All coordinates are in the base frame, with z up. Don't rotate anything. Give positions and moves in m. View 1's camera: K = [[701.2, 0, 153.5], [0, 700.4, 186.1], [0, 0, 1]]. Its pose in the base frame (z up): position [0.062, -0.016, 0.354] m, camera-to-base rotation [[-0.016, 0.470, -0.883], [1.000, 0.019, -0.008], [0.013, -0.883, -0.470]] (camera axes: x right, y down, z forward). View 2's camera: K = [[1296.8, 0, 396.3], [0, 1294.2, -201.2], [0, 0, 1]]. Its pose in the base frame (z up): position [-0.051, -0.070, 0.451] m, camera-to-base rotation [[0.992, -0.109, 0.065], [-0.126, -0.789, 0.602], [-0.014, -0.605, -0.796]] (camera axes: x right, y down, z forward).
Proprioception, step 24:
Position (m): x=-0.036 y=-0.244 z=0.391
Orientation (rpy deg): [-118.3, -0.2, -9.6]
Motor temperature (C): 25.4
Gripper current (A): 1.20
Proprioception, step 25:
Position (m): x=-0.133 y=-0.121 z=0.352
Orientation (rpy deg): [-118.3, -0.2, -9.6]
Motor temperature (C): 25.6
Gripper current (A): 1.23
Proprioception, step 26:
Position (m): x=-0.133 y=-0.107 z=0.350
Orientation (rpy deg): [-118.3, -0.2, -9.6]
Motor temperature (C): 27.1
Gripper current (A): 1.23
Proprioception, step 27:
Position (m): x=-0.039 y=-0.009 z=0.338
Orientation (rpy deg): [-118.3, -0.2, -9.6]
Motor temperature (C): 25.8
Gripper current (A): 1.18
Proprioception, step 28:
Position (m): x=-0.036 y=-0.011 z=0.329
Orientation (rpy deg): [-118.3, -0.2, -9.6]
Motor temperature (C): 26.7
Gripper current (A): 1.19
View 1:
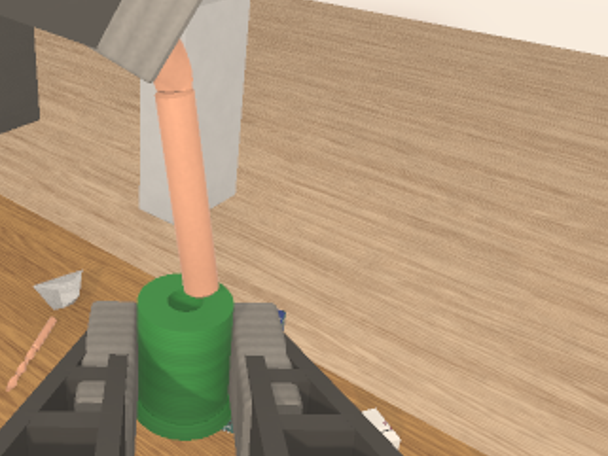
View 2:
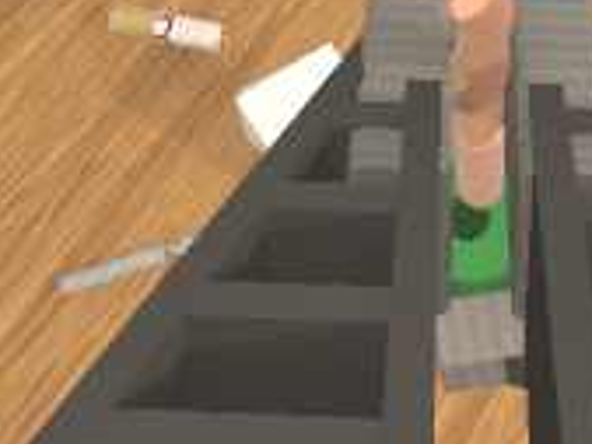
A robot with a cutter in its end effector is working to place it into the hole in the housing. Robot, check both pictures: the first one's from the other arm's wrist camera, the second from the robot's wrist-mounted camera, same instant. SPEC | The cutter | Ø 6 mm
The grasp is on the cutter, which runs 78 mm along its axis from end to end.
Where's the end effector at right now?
x=-0.036 y=-0.011 z=0.329
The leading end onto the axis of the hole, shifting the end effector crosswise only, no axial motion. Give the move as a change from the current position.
x=-0.002 y=-0.003 z=0.000
